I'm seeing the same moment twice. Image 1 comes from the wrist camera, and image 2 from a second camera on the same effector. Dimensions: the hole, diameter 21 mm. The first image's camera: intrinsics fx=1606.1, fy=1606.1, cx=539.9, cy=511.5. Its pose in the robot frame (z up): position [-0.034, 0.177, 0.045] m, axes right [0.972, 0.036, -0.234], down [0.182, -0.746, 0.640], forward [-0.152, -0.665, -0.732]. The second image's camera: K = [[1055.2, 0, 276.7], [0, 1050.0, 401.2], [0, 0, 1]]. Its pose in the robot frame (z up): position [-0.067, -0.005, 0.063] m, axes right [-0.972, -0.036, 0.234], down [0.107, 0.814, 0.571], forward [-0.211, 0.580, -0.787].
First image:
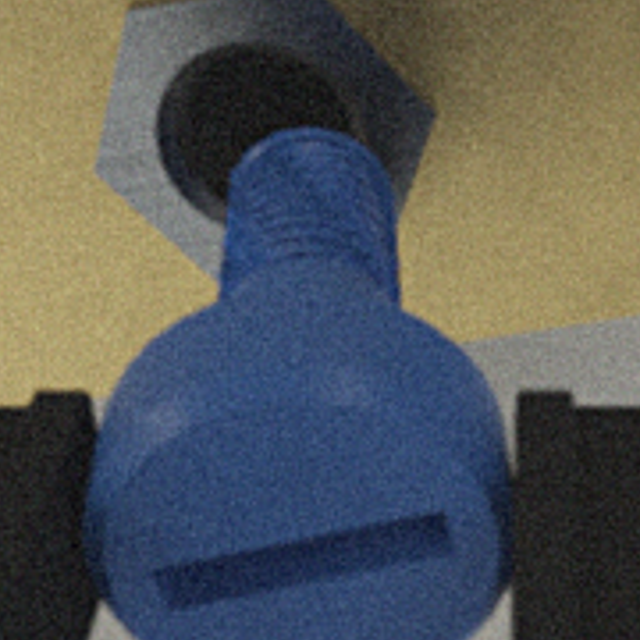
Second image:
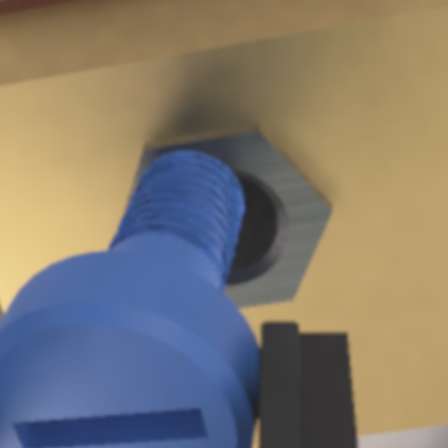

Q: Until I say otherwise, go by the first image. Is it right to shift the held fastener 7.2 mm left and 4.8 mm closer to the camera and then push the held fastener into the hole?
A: Not yet. Tilt the held fastener's rear end 6° left, pivoting on its tip. Then make that move, and push it straight in.
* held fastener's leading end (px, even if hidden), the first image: (312, 201)
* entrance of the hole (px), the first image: (262, 143)
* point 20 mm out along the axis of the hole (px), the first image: (237, 227)
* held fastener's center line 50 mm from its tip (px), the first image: (307, 451)
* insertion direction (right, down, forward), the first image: [0.00, -0.63, 0.78]
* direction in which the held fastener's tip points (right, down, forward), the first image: [-0.10, -0.62, 0.77]
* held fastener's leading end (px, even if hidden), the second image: (191, 198)
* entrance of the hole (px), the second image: (222, 229)
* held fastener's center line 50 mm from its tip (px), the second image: (134, 359)
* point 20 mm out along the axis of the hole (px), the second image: (217, 286)
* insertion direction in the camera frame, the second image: [0.00, -0.62, 0.78]
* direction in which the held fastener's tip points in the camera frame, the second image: [0.10, -0.62, 0.78]
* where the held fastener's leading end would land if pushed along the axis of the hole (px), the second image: (191, 196)
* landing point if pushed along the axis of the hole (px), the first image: (313, 196)
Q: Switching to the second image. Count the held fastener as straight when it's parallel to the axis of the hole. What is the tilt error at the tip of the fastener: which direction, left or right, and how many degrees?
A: Right, 6°
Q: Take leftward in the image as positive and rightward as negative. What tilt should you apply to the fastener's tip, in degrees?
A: 6°
